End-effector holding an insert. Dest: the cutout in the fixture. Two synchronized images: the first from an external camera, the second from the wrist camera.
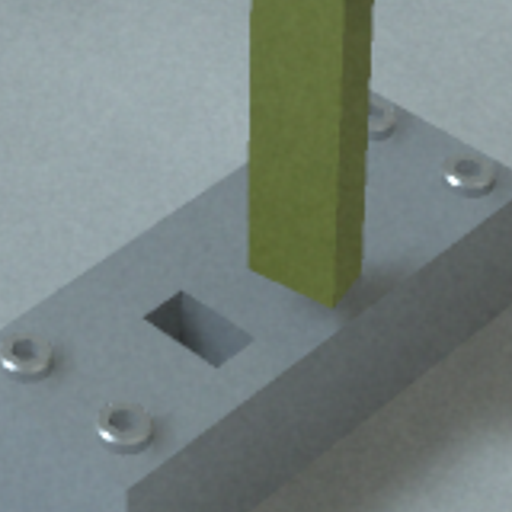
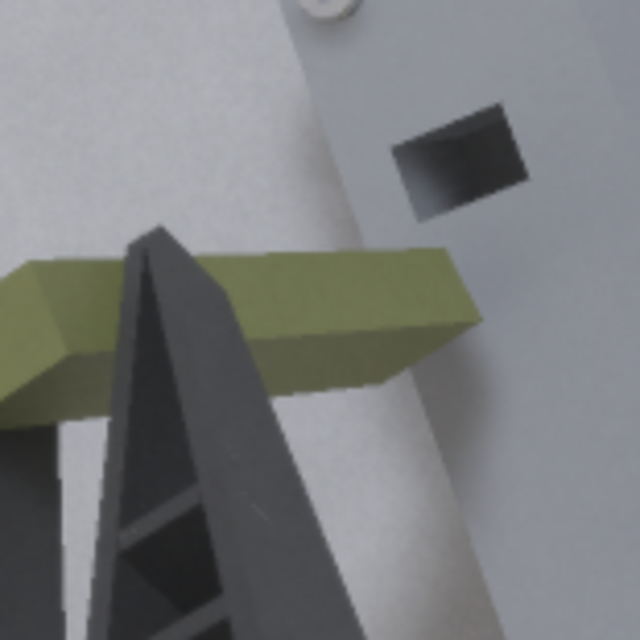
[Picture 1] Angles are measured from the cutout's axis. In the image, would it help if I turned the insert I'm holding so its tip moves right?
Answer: No
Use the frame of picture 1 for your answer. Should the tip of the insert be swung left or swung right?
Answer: It should be swung left.
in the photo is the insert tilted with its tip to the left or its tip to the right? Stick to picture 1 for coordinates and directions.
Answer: right
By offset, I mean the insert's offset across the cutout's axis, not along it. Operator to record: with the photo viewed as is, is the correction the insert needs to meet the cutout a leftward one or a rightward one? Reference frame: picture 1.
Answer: Leftward
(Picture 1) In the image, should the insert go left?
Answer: Yes
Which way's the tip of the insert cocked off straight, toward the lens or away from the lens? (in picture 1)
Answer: Away
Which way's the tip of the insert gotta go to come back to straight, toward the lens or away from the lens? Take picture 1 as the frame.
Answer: Toward
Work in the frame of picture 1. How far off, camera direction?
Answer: 4.4 mm too far from the camera.
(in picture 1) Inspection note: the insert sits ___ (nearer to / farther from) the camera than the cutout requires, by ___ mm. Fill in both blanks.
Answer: Farther from, 4.4 mm
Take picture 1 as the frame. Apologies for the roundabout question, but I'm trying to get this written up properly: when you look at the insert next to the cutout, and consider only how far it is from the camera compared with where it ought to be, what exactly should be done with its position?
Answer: Move it closer to the camera
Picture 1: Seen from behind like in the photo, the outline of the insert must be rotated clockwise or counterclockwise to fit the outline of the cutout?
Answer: clockwise
